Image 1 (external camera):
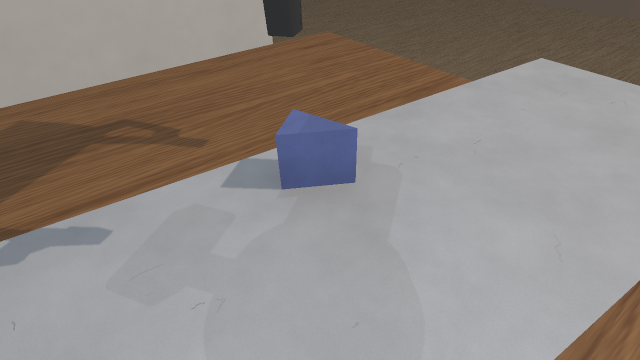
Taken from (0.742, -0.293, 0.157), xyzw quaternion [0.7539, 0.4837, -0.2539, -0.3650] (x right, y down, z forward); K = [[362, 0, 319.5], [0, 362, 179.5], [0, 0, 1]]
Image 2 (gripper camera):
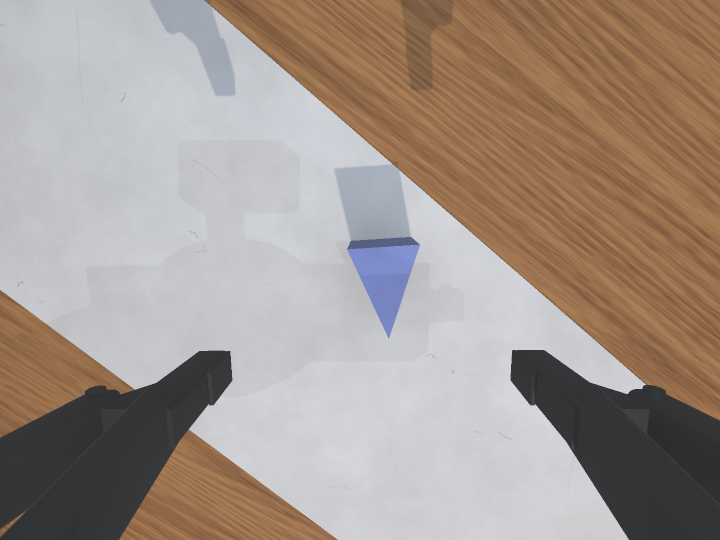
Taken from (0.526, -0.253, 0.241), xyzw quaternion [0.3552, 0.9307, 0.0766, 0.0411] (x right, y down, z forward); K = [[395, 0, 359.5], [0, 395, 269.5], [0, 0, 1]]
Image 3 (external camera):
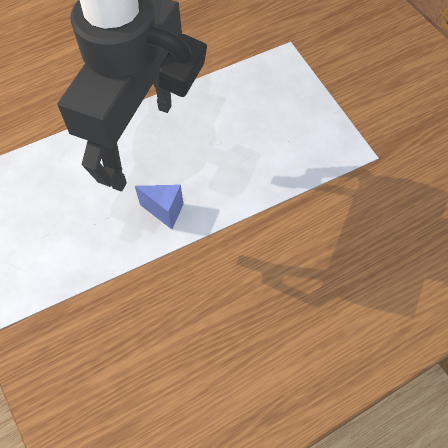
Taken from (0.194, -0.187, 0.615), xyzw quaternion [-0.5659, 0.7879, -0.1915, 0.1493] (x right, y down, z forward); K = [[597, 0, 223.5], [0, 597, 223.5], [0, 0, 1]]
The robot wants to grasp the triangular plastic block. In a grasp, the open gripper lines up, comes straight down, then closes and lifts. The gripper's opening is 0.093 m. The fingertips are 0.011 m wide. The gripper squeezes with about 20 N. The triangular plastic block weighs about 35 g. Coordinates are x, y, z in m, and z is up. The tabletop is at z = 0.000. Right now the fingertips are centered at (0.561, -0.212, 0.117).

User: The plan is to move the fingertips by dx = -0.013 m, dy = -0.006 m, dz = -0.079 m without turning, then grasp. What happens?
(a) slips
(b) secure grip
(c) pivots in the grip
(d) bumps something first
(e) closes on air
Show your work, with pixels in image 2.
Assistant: Open fingertips: (293, 280) and (470, 279)
Their height above the table: 0.038 m
Way in: clear.
The fingers overlap it by 0.005 m from their tips.
Width at the pads: 0.026 m
Once gripped, the pads press on it about 20° from head-on.
Weight: about 35 g
Center of mass: (383, 271), 0.002 m horizontally from the middle of where it's gripped
The pads can hold that.
Answer: b
